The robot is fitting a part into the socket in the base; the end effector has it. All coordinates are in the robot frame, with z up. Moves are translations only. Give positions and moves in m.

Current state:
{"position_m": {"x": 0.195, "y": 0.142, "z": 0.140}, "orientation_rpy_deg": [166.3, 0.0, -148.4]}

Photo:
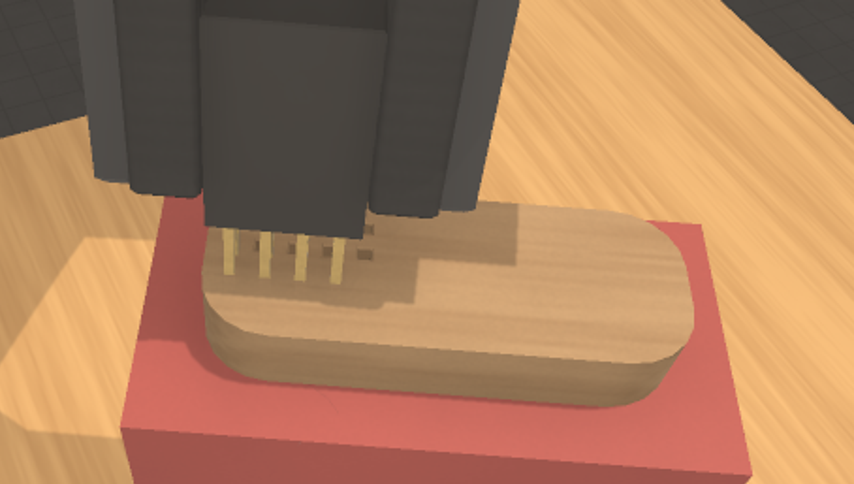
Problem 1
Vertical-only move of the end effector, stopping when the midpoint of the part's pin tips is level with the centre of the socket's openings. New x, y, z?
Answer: {"x": 0.195, "y": 0.142, "z": 0.139}
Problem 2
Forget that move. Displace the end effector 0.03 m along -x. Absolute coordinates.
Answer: {"x": 0.165, "y": 0.142, "z": 0.140}
